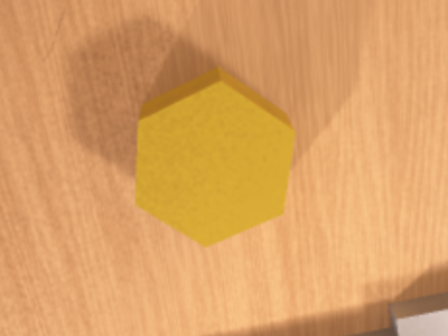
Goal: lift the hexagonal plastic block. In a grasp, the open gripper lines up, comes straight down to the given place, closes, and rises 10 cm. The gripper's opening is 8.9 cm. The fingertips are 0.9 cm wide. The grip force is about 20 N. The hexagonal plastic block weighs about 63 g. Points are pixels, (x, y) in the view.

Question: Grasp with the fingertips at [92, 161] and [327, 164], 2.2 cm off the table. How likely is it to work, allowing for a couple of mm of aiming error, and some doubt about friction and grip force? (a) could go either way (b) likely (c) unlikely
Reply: a
